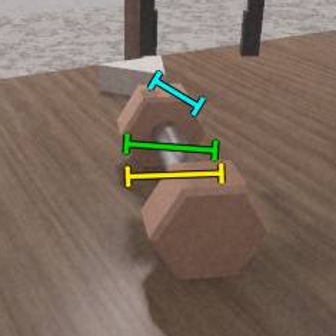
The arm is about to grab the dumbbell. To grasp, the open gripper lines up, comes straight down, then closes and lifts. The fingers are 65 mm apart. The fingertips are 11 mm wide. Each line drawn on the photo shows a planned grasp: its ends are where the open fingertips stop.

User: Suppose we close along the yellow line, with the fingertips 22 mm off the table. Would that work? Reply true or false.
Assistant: true
